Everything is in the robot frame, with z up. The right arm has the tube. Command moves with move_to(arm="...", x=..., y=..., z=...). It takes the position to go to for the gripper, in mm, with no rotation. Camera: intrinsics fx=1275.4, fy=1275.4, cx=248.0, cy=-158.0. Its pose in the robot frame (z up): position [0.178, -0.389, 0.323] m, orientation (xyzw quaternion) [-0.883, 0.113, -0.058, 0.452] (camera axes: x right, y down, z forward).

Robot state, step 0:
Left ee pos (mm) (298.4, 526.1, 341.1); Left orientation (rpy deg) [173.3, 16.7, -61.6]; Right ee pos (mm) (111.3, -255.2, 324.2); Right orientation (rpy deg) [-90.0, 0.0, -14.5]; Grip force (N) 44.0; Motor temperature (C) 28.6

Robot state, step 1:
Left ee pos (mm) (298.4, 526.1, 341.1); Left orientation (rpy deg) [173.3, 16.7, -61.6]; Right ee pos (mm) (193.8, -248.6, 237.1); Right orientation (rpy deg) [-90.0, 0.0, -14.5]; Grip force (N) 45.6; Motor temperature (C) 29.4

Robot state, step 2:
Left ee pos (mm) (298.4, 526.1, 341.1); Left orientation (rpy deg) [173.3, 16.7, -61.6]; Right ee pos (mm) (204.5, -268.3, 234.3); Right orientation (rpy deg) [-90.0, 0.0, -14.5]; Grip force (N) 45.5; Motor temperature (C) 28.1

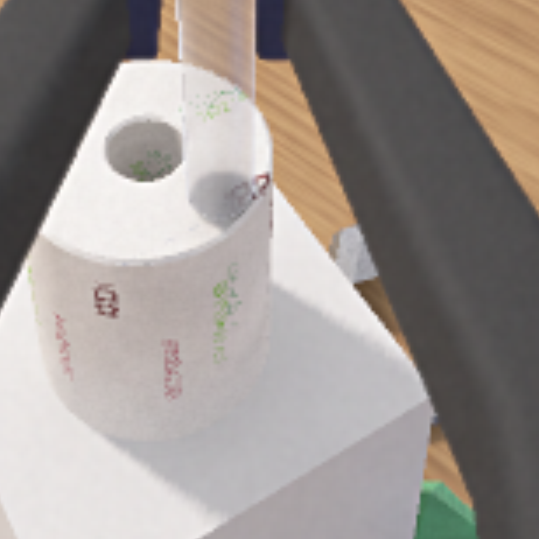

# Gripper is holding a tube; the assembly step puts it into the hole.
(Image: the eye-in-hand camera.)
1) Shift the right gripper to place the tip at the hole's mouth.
move_to(arm="right", x=195.8, y=-256.8, z=234.1)
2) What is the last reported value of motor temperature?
28.1 C
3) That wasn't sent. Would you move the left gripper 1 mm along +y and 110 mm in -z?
move_to(arm="left", x=298.4, y=527.1, z=231.1)
